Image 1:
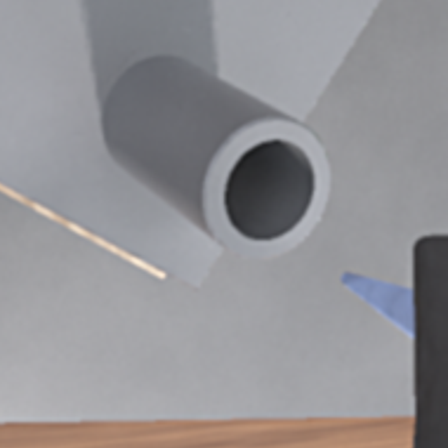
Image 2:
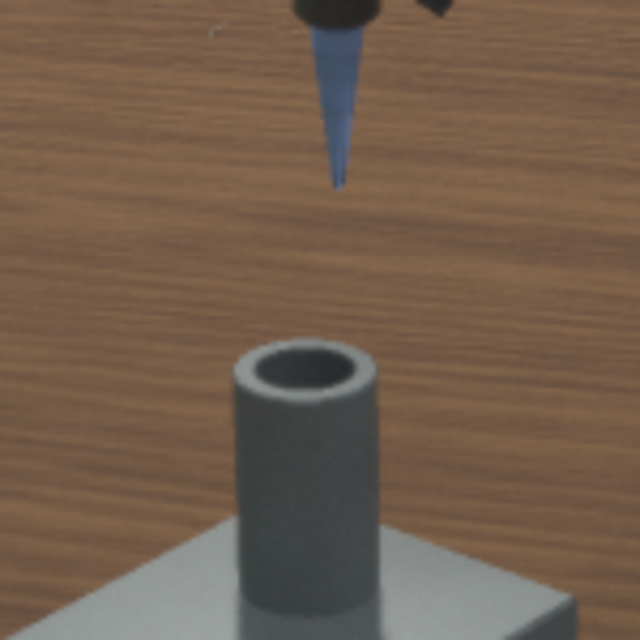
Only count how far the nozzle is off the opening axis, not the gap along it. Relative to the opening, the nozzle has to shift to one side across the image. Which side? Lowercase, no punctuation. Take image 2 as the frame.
left

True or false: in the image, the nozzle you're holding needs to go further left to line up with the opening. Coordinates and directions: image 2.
True

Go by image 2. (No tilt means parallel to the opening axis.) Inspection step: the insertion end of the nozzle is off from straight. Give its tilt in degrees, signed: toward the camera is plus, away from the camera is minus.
-7°

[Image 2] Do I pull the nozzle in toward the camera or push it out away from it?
Pull it in toward the camera, 0.8 mm.

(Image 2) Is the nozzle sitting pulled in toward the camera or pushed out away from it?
Pushed out away from the camera, 0.8 mm.

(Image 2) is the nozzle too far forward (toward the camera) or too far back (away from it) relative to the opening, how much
too far back, 0.8 mm
